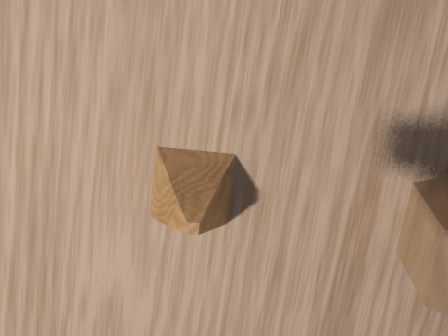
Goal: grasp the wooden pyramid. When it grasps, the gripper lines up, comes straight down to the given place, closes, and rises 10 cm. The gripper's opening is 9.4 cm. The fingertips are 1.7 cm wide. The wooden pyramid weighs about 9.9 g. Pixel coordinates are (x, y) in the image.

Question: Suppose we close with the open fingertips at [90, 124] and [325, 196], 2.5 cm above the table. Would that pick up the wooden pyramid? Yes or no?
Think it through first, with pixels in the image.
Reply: Way in: clear.
Between the pads: nothing. They close 0.5 cm to the side of it.
Answer: No
